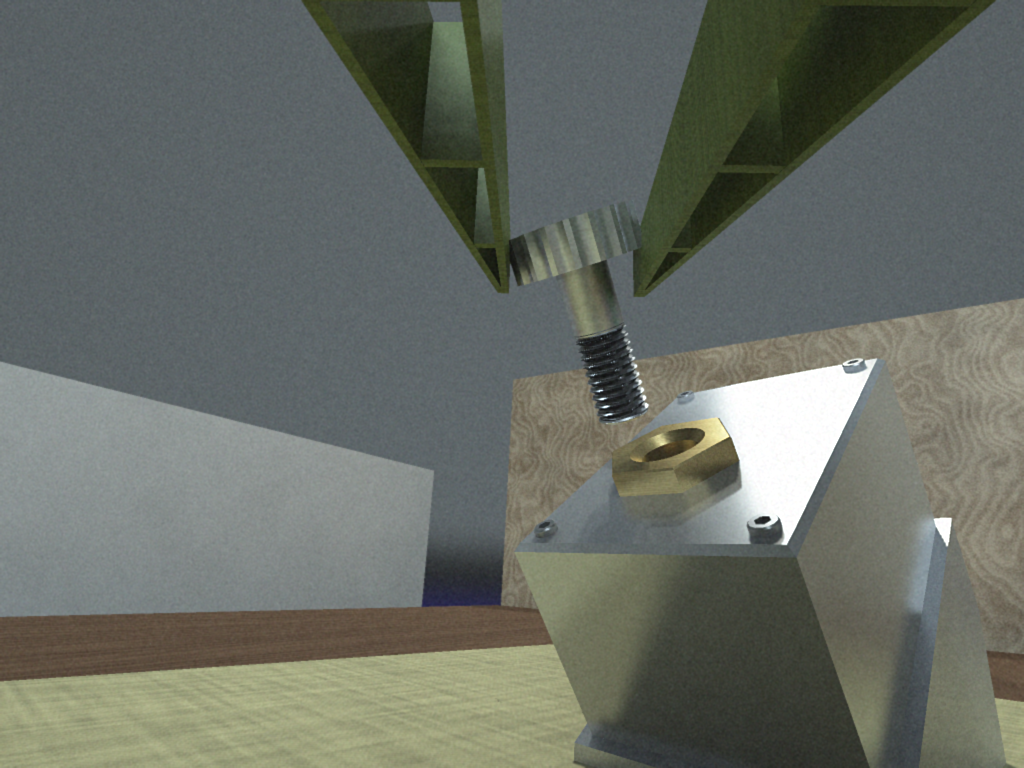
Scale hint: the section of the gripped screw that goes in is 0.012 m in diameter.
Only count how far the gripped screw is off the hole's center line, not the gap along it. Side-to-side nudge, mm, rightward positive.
6.5 mm
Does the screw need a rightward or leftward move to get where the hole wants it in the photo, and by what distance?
Rightward, 6.5 mm
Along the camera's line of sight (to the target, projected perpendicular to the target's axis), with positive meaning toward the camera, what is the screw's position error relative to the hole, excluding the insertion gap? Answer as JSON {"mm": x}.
{"mm": -9.3}
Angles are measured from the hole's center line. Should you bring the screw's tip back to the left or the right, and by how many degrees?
The right, 4.5°
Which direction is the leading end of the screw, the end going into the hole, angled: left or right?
left
